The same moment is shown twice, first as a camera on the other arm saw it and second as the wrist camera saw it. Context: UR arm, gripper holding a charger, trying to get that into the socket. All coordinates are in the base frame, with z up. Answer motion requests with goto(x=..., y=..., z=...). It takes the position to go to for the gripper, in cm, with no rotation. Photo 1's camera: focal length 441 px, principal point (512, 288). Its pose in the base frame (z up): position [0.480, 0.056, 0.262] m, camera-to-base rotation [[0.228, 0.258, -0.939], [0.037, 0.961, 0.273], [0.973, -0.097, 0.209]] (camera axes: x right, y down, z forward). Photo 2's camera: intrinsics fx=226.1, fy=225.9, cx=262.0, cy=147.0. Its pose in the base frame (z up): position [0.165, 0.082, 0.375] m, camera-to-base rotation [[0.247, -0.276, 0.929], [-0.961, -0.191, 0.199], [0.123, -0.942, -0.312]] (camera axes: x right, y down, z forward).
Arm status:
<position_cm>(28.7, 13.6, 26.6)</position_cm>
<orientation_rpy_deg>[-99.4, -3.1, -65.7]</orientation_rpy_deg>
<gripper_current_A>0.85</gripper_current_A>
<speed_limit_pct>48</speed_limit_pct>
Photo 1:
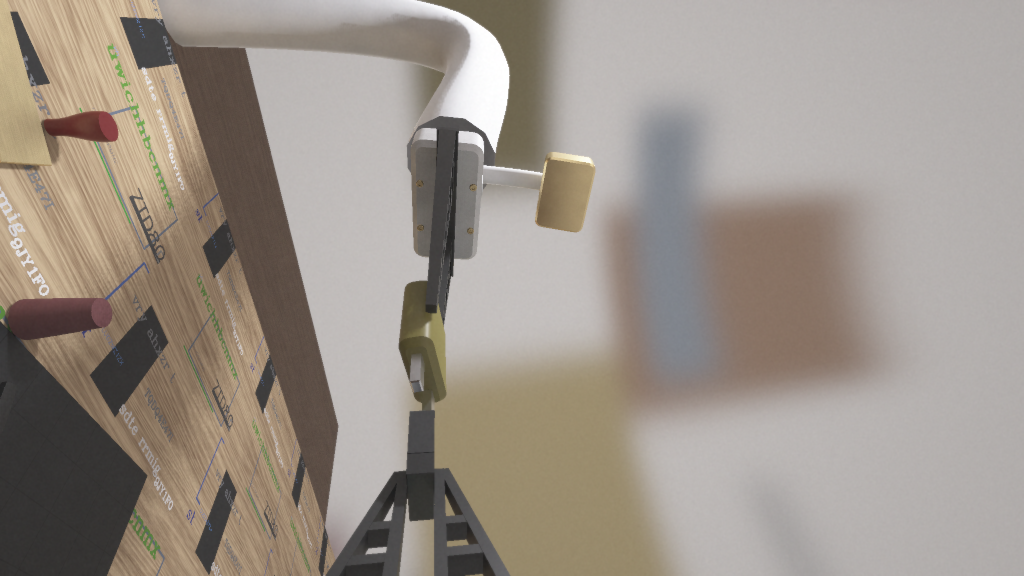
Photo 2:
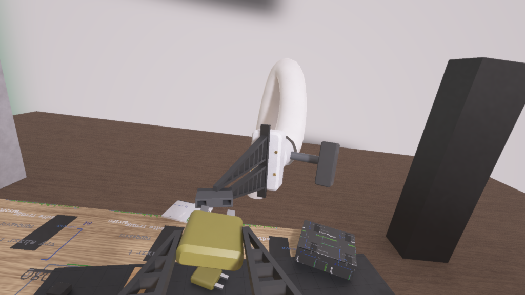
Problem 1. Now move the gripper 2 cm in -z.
goto(x=28.7, y=13.6, z=24.6)

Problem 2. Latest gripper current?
0.85 A
